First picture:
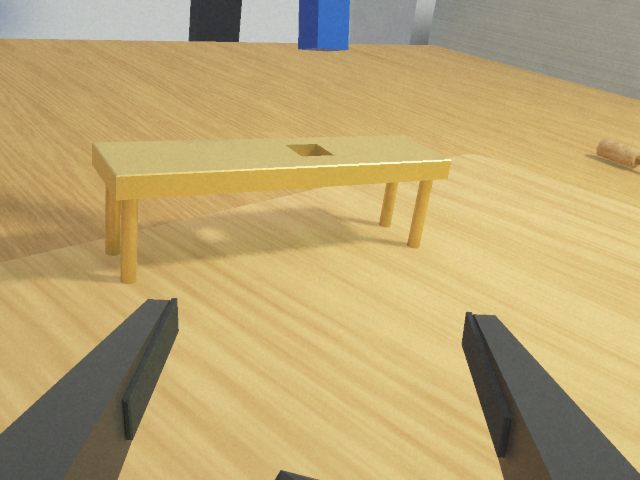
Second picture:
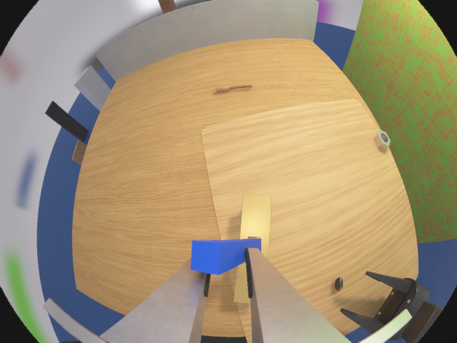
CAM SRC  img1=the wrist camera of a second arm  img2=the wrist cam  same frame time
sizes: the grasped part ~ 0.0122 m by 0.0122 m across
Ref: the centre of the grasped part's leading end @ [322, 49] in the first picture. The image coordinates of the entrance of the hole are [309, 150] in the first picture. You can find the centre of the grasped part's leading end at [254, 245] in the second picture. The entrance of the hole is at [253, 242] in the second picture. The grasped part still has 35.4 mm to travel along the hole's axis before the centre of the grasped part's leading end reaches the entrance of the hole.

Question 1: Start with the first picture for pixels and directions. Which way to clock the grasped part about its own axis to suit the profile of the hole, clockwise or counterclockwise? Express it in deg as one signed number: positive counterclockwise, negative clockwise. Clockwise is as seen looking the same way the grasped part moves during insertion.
-3
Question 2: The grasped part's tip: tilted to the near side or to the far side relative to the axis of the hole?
Near side
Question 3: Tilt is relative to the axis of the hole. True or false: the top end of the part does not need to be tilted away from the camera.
True
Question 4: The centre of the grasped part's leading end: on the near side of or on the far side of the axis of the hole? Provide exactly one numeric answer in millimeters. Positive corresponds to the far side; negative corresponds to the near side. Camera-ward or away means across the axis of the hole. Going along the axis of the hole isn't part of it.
-0.2
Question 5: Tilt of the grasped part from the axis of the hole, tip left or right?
Right
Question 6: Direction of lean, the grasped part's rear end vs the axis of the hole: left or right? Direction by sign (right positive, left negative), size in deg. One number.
-6
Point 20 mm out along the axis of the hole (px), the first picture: [316, 94]
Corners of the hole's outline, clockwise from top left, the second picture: [247, 236], [260, 236], [259, 248], [246, 248]
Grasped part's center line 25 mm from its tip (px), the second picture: [246, 247]
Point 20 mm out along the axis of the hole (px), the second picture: [253, 244]
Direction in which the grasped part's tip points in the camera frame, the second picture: [0.37, 0.37, 0.85]
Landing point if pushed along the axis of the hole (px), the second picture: [253, 242]
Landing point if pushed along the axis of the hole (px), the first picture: [310, 150]
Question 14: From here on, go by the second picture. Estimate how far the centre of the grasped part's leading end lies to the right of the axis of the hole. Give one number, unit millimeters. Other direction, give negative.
+0.3
